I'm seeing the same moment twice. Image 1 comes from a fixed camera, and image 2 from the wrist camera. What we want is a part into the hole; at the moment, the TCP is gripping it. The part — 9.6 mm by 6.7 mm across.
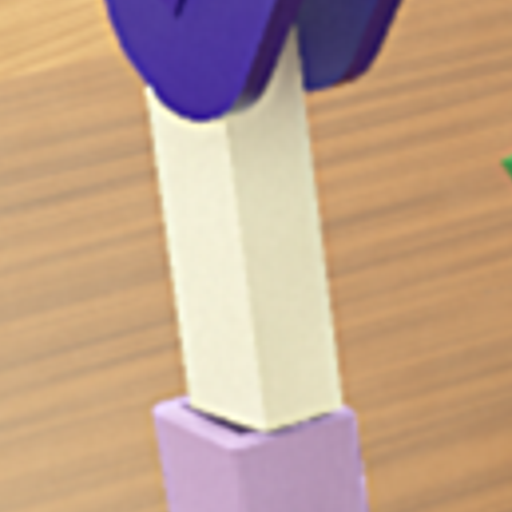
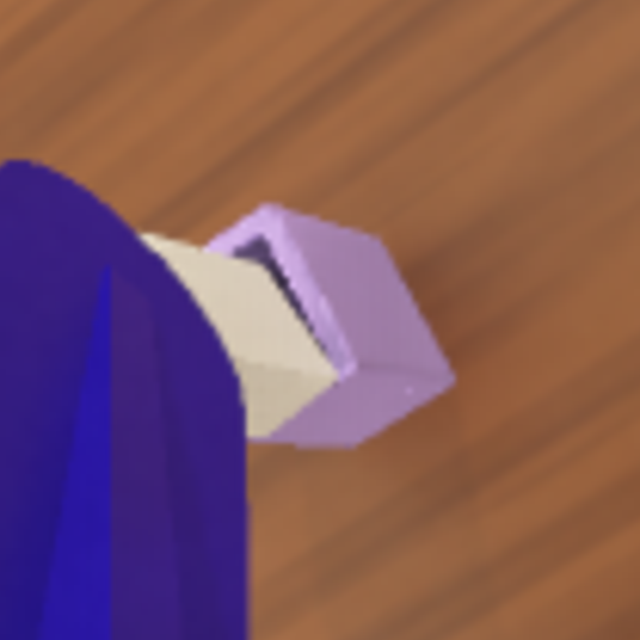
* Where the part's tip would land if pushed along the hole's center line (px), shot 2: [267, 352]
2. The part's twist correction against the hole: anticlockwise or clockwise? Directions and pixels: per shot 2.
The twist correction is clockwise.
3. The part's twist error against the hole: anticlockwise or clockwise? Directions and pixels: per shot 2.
The twist error is anticlockwise.
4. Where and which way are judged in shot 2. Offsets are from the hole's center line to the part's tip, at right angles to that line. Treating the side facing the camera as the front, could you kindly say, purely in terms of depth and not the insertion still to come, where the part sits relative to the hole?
In front of it
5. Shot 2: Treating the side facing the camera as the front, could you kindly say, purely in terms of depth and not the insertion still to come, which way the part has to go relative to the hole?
Toward the back
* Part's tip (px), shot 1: [266, 406]
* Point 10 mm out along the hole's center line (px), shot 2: [182, 309]
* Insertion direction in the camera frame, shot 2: [0.46, 0.07, 0.88]
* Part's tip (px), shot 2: [263, 351]
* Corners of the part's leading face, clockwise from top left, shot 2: [190, 326], [262, 265], [339, 377], [264, 438]
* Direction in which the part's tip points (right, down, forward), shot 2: [0.45, 0.07, 0.89]
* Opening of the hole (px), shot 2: [252, 322]
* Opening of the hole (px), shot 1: [252, 407]
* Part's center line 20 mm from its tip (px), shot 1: [231, 140]
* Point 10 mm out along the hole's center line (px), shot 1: [233, 277]
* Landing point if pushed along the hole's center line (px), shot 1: [267, 414]
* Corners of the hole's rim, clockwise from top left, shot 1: [179, 404], [263, 381], [327, 410], [241, 434]
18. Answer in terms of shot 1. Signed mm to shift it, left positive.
1.0 mm
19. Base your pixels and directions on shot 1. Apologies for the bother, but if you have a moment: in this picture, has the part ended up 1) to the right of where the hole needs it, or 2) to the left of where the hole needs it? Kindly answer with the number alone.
1
